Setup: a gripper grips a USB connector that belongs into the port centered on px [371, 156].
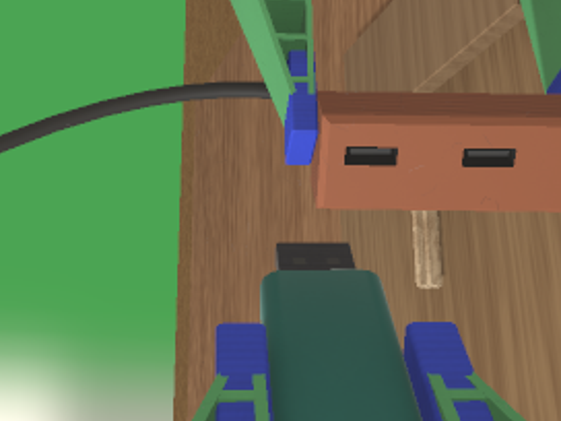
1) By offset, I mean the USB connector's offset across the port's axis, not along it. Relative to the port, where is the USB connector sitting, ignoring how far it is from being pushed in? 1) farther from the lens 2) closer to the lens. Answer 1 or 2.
2
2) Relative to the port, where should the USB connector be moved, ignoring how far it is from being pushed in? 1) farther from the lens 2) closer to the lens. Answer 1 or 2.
1
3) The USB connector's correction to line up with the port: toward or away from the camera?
Away
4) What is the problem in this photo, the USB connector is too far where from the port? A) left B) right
A
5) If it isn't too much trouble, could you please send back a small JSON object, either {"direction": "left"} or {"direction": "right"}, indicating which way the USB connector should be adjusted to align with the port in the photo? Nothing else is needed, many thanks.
{"direction": "right"}
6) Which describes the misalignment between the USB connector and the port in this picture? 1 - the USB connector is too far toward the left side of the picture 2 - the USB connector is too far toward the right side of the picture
1
